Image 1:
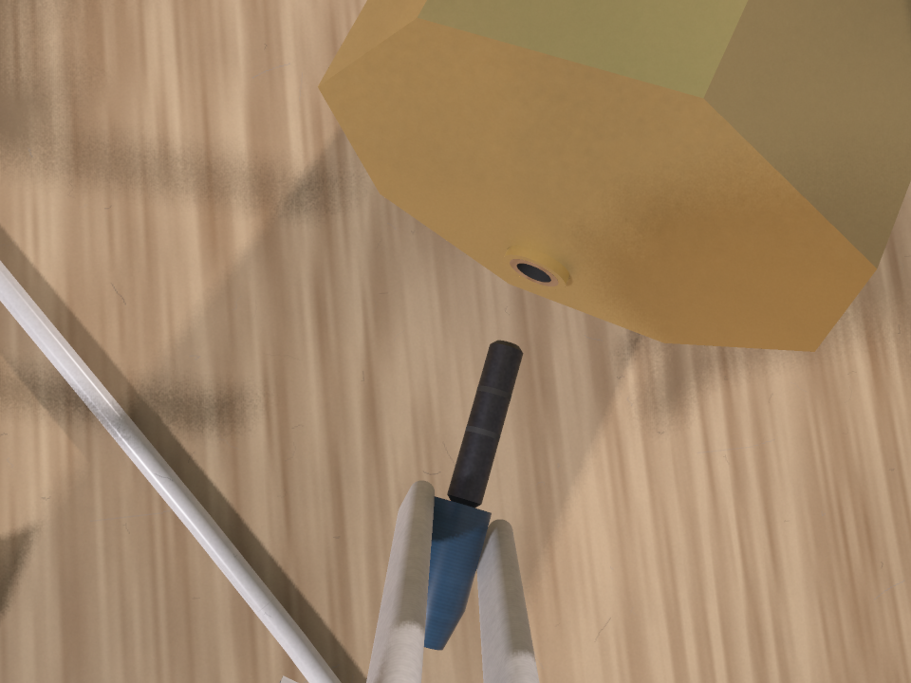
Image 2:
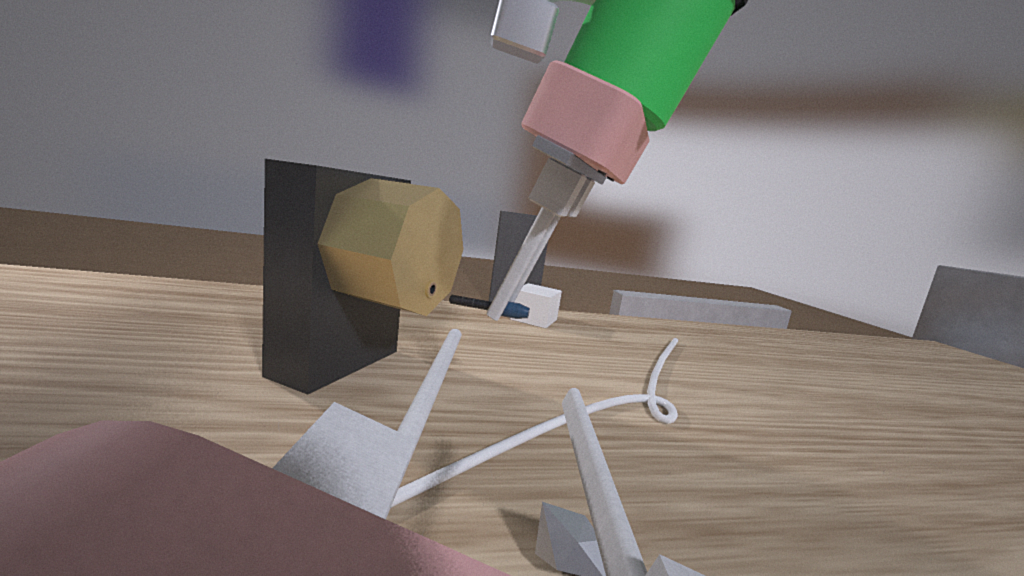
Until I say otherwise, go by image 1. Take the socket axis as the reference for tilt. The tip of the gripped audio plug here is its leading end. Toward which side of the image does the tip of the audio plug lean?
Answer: Left

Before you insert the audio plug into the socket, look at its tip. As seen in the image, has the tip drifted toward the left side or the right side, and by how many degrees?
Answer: The left side, 10 degrees

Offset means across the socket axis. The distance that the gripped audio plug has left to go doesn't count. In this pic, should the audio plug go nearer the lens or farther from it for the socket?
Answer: Nearer

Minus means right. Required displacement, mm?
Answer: 1.3 mm

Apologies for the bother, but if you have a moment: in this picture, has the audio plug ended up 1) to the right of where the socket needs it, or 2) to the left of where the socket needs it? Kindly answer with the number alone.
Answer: 1

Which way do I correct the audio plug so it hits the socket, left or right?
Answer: left
